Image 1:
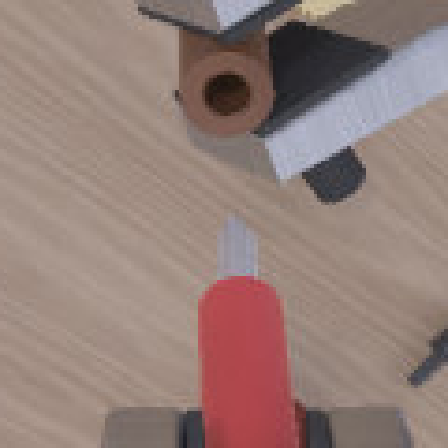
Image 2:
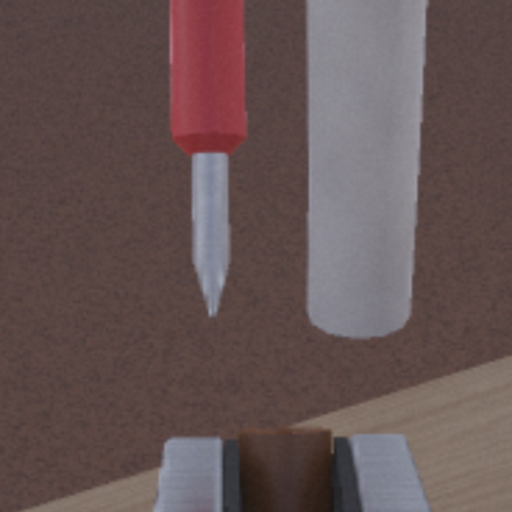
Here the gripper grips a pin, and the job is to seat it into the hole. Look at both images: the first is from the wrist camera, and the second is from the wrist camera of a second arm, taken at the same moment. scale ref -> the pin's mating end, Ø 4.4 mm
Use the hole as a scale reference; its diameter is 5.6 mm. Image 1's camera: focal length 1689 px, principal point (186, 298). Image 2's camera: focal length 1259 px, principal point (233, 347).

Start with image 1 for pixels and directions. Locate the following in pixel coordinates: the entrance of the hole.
(226, 95)

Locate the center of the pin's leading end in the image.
(233, 214)

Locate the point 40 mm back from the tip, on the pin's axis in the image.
(247, 412)

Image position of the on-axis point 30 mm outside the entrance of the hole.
(235, 213)

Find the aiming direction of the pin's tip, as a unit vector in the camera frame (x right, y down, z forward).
[-0.01, -0.52, 0.85]

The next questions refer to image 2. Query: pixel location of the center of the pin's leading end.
(212, 315)

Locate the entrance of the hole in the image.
(284, 430)

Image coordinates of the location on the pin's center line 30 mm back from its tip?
(207, 70)

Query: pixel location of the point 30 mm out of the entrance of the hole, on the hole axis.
(279, 181)

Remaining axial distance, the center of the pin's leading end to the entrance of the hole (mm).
14.0 mm

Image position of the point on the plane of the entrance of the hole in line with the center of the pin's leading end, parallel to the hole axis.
(215, 430)

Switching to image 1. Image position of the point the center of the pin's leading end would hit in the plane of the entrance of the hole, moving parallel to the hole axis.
(229, 160)

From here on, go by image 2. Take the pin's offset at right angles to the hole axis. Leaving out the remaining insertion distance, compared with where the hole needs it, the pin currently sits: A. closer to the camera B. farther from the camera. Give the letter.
B
